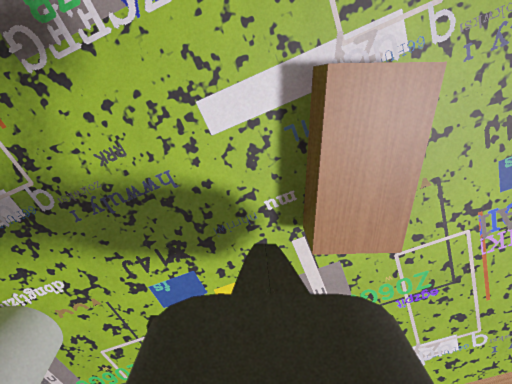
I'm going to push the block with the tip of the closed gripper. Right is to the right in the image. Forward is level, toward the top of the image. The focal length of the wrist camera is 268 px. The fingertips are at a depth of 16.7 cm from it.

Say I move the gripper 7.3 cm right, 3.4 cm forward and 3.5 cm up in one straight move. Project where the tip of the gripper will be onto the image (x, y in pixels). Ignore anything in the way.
[429, 228]

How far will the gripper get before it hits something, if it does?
All the way

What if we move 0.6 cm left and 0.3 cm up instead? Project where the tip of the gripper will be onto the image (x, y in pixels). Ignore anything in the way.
[254, 250]

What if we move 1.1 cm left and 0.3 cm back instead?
[247, 251]
